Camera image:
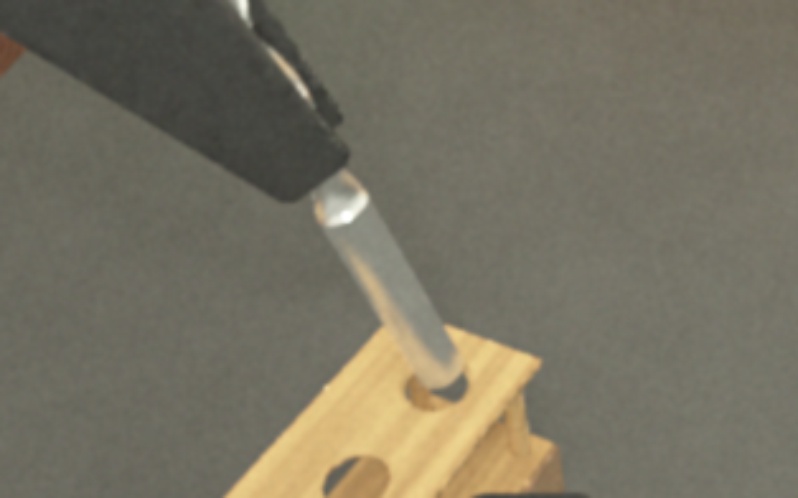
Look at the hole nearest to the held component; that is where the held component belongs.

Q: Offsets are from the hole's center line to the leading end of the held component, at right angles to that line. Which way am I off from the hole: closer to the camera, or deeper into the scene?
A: Deeper into the scene.
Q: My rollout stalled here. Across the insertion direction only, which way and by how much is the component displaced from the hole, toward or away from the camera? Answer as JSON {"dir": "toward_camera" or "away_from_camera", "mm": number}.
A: {"dir": "away_from_camera", "mm": 1}
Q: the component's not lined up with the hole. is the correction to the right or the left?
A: to the left
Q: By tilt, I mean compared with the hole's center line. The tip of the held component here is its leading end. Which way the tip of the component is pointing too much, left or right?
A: It points too much to the right.
